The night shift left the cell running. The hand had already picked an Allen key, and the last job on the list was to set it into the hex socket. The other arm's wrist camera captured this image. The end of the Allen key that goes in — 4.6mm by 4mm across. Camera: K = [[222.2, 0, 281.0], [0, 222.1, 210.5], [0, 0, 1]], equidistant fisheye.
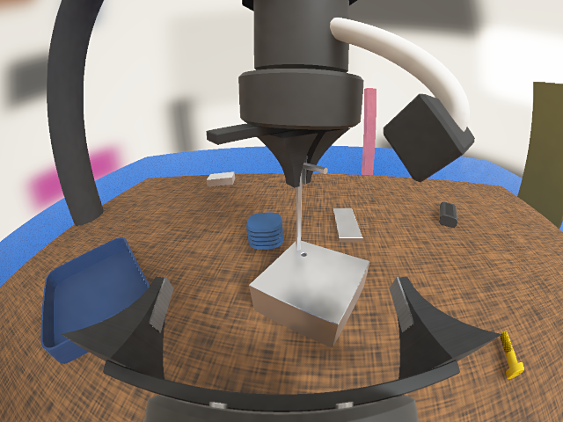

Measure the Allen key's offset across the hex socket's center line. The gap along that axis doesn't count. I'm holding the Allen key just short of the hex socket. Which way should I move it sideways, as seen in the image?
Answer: Right.
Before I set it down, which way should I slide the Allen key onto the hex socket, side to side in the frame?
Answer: Right
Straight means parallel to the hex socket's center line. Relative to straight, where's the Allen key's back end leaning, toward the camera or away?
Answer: It's leaning away from the camera.
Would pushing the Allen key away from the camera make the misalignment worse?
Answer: Yes
